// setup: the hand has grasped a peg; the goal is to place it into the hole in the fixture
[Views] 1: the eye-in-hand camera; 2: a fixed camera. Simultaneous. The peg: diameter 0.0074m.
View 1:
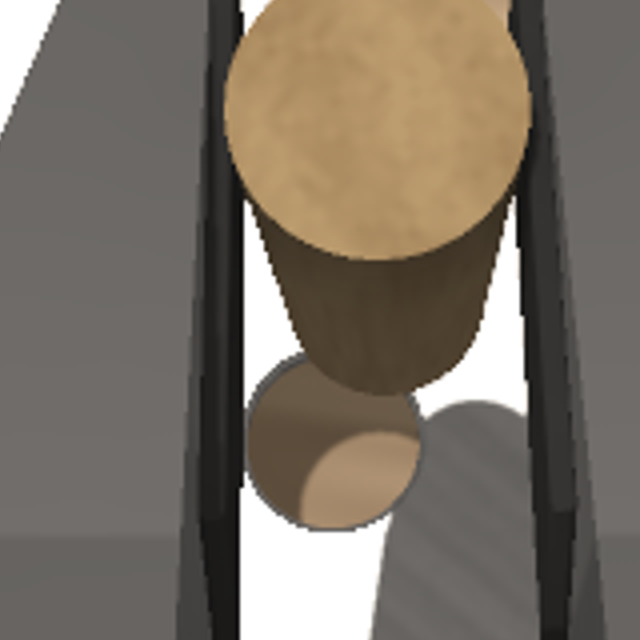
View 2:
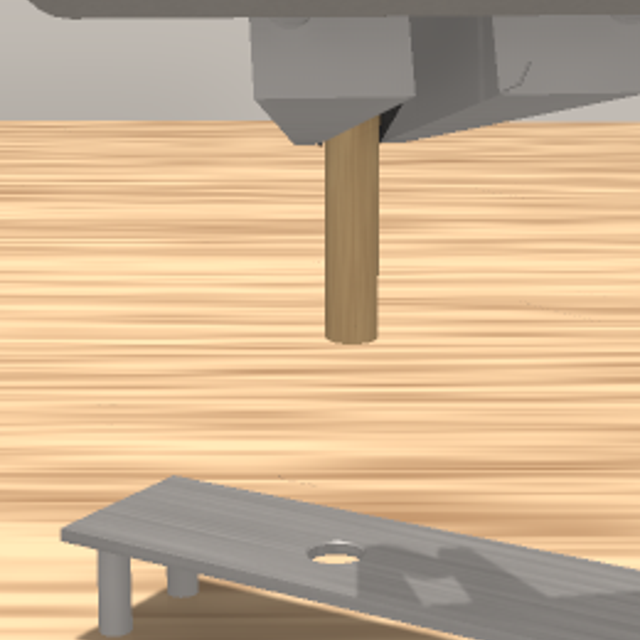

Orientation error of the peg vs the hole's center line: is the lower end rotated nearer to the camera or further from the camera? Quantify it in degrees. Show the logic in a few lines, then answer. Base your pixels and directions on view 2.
If it were straight, the peg would be seen about 76° from end-on
It's seen about 73° from end-on
Its tail end leans 76 - 73 = 3° nearer to the camera, so its lower end points further from the camera
So: Further, 3 degrees
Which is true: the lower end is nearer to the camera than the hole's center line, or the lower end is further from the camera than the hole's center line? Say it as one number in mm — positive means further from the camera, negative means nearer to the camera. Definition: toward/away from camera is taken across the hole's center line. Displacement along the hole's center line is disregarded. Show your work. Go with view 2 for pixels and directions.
Lower end at (351, 336), hole at (335, 552)
Gap along the axis ≈ 31.1 mm
Pushed straight in, it lands at (351, 547)
Its miss has a component of 4.7 px further from the camera
Scale that way ≈ 2.59 px/mm
Offset = 4.7 / 2.59 = 1.8 mm
So: 1.8
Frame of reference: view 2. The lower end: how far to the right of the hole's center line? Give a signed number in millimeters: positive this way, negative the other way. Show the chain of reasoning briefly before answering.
Lower end at (351, 336), hole at (335, 552)
Gap along the axis ≈ 31.1 mm
Pushed straight in, it lands at (351, 547)
Its miss has a component of 16.3 px to the right
Scale that way ≈ 6.98 px/mm
Offset = 16.3 / 6.98 = 2.3 mm
So: 2.3
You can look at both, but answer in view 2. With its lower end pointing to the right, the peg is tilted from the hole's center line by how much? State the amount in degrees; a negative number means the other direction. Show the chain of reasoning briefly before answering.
Lower end at (351, 336)
20 mm back along its center line: (352, 197)
If it were straight, that would be at (351, 195)
The difference has a component of 0.8 px to the right
At about 7.25 px/mm, that's 0.8 / 7.25 = 0.1 mm
Its tail end leans asin(0.1 / 20) = 0° that way
So: 0
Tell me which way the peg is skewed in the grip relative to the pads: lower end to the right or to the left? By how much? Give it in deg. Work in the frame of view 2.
0 degrees
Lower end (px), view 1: (385, 294)
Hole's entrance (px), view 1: (332, 438)
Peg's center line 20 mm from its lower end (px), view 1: (382, 218)
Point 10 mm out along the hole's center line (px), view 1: (328, 410)
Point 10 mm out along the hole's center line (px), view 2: (335, 485)
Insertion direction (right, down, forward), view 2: [0.00, 0.98, 0.18]
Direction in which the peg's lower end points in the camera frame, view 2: [-0.01, 0.97, 0.23]
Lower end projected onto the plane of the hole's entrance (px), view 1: (387, 406)
